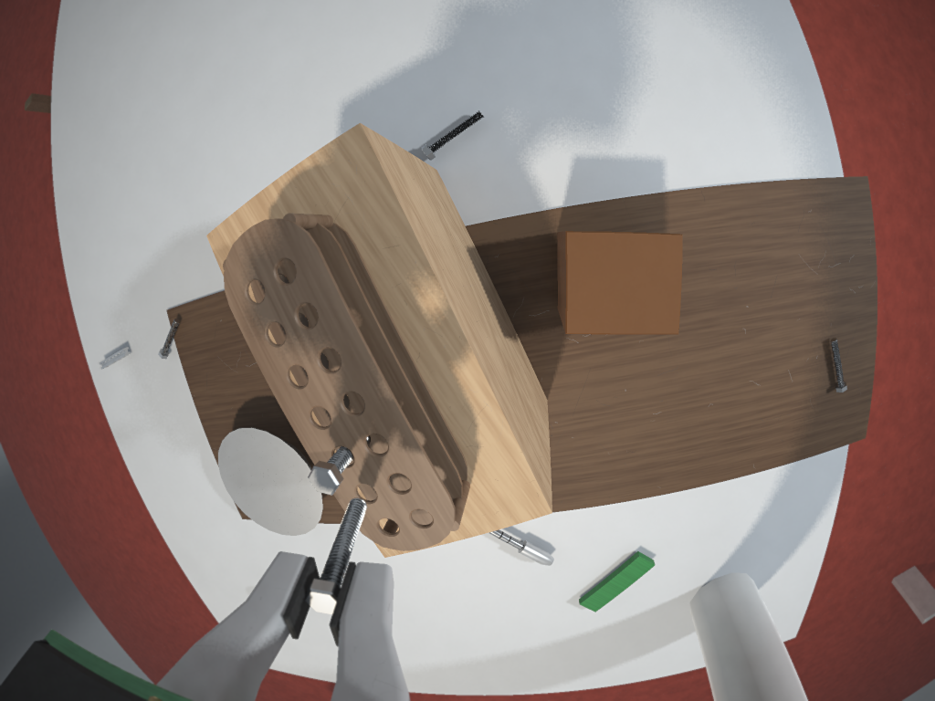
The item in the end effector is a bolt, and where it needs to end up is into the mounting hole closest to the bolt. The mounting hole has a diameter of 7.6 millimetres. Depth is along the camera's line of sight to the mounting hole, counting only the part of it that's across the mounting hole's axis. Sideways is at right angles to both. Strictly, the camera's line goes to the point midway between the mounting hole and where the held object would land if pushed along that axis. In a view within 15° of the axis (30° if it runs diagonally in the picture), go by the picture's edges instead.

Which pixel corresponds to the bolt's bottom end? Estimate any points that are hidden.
(358, 504)
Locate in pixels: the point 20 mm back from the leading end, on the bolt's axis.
(343, 545)
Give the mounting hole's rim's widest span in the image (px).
22 px
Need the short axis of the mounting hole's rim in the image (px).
16 px
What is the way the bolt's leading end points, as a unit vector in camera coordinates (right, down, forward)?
[0.01, -0.27, 0.96]
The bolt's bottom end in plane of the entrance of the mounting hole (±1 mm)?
No
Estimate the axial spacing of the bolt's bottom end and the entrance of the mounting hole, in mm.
7 mm
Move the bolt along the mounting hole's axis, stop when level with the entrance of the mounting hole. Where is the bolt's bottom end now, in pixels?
(365, 492)
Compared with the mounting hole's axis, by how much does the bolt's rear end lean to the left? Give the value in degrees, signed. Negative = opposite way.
-8
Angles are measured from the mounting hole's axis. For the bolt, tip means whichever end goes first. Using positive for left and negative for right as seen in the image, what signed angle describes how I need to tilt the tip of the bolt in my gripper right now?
-8°
